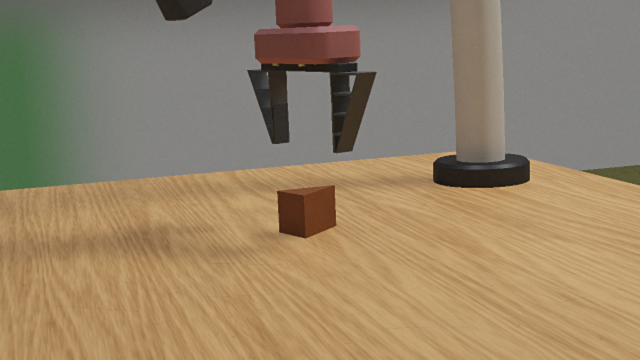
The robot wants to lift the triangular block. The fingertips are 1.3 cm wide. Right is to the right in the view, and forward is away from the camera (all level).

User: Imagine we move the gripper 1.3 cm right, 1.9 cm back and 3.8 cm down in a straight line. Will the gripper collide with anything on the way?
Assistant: Yes
